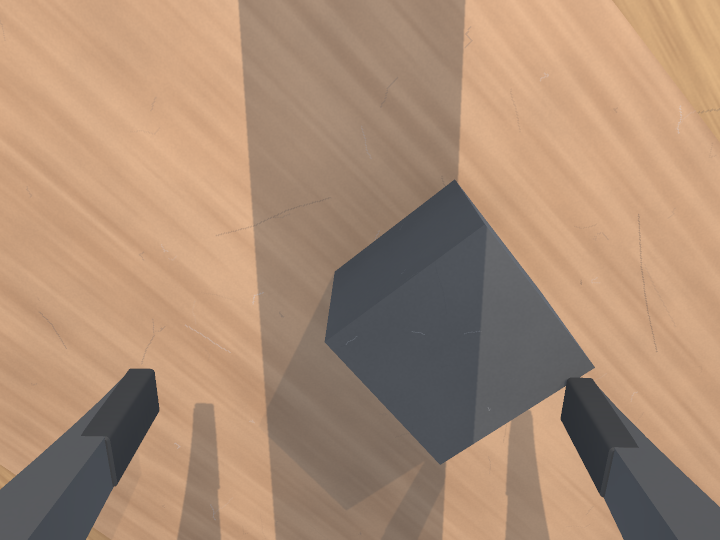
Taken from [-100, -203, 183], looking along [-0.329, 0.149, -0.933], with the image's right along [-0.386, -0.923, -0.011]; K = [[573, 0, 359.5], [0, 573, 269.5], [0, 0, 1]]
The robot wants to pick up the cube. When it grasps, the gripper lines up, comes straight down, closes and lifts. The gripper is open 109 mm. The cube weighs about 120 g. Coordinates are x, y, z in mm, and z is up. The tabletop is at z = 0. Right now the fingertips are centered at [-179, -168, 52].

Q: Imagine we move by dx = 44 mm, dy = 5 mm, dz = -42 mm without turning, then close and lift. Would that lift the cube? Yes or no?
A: No

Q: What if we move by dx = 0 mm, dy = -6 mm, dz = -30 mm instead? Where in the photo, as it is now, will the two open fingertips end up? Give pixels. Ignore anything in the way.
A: [205, 331] and [549, 339]

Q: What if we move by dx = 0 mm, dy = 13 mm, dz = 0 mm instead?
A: [115, 406] and [515, 414]

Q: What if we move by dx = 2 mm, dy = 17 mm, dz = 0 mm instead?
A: [101, 404] and [501, 413]

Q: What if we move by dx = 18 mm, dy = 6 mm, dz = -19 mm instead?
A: [131, 312] and [507, 319]

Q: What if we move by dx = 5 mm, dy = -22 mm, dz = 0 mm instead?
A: [220, 348] and [638, 357]
